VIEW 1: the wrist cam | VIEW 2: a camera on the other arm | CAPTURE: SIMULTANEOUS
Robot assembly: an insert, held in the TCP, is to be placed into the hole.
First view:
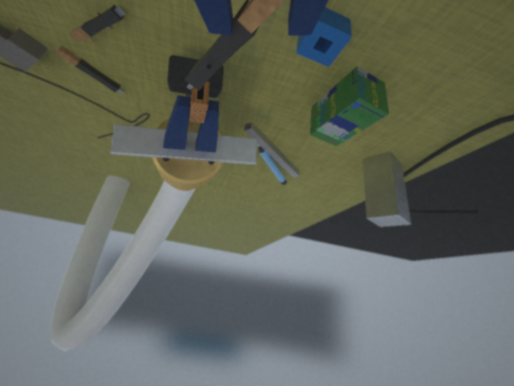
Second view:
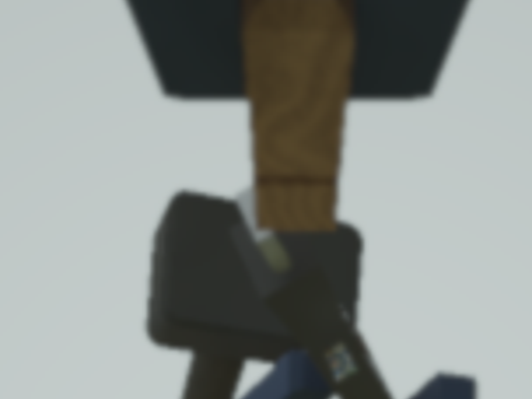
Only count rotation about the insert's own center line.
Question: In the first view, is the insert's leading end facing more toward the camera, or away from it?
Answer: Away
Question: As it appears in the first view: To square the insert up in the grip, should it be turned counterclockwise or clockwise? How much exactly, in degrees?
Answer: Counterclockwise, 24 deg
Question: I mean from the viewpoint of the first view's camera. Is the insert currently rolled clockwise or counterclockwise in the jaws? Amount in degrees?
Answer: Clockwise, 24 deg
